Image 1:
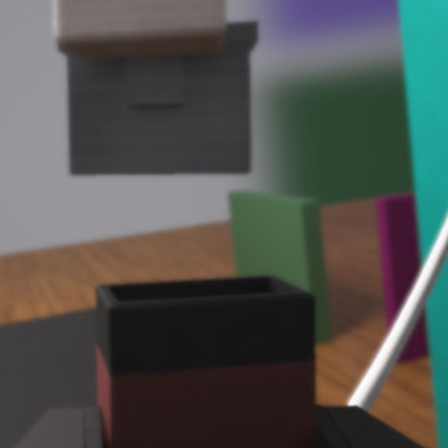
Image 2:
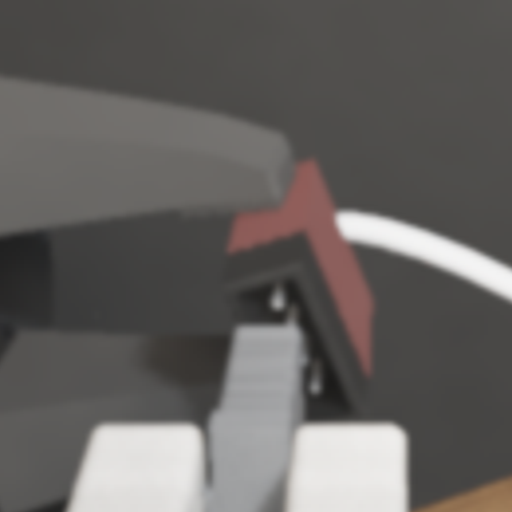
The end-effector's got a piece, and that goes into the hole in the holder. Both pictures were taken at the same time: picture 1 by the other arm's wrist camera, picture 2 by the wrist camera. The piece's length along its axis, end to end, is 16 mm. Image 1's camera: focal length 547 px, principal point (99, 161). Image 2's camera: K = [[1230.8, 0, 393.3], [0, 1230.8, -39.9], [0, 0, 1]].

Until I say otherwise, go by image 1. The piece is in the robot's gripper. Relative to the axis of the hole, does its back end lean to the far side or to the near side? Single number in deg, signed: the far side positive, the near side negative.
0
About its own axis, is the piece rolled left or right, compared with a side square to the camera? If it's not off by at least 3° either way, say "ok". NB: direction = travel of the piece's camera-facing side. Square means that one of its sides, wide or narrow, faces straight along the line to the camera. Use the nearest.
Left
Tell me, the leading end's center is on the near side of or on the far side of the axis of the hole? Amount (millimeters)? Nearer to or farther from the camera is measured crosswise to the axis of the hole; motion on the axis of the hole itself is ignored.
Near side, 1 mm
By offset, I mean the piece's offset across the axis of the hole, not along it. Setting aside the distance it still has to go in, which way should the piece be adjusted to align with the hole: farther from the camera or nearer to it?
Farther
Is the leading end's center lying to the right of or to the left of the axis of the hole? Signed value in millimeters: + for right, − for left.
-4
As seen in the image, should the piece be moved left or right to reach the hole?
Right
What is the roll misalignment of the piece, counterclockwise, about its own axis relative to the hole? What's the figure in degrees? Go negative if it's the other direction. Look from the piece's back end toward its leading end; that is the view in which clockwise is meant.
-19
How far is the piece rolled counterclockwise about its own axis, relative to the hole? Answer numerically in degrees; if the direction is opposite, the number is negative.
-19
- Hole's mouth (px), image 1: (199, 288)
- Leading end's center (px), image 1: (159, 173)
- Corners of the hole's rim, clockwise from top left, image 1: (106, 285), (269, 276), (298, 291), (118, 302)
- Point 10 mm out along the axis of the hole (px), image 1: (198, 201)
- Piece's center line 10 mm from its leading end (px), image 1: (157, 84)
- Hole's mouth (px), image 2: (295, 355)
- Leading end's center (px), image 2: (271, 403)
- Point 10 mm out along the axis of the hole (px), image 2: (289, 414)
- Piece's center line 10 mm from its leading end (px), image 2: (260, 473)
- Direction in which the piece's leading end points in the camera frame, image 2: [0.01, -0.35, 0.94]
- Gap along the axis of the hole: 13 mm
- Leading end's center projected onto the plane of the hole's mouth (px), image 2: (281, 324)
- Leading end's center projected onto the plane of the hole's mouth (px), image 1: (161, 290)
